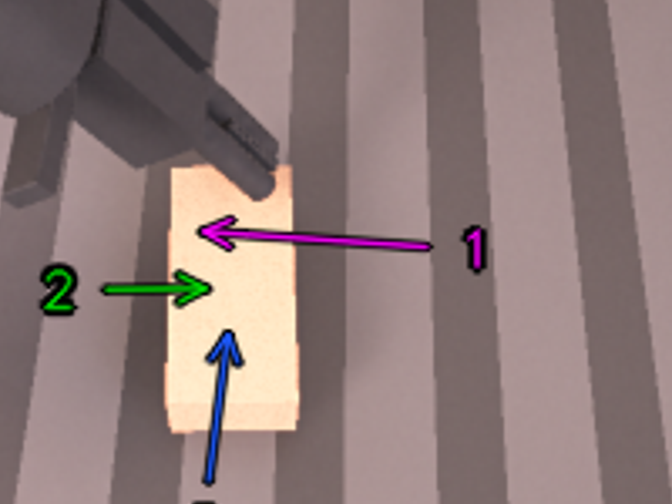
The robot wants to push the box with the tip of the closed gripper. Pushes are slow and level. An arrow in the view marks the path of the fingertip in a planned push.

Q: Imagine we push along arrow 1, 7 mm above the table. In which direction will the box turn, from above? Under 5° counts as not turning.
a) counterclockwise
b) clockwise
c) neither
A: a
